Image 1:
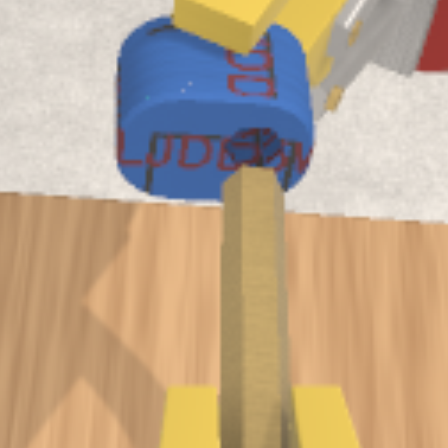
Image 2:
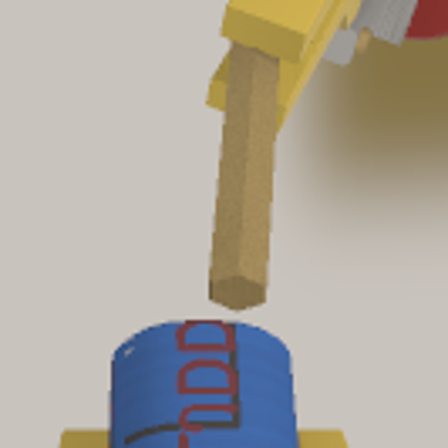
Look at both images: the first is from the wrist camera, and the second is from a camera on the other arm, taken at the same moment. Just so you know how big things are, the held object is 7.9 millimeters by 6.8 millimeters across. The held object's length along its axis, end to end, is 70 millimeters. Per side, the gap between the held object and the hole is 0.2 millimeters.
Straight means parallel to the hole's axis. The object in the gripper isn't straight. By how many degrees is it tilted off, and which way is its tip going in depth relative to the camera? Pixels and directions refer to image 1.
7°, tip away from the camera
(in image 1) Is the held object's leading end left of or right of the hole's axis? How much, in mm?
Left, 0.6 mm
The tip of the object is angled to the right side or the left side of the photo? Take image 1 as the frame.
It is angled to the right side.
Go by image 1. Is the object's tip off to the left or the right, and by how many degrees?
The right, 3°
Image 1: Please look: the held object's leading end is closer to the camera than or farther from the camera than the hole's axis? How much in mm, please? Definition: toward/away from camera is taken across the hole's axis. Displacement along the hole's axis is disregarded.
Closer, 3.3 mm
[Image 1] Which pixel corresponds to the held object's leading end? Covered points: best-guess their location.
x=252, y=185
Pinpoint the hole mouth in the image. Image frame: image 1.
x=254, y=147
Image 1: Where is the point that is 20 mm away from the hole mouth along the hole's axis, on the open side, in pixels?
x=263, y=262
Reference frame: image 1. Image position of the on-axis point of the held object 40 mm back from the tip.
x=255, y=430
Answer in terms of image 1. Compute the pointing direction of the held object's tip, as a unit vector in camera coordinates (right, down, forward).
[0.04, -0.70, 0.71]
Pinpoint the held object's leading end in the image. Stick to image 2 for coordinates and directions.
x=237, y=293
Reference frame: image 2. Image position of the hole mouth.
x=214, y=358
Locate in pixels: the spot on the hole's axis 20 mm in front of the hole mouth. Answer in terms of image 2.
x=208, y=220
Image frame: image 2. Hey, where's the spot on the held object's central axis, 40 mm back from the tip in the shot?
x=253, y=71
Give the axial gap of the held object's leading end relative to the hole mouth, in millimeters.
10.0 mm
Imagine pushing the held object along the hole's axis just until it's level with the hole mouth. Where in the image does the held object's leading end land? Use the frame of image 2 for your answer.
x=241, y=364
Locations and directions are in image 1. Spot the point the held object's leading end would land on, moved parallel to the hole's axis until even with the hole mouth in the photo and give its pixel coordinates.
x=248, y=130
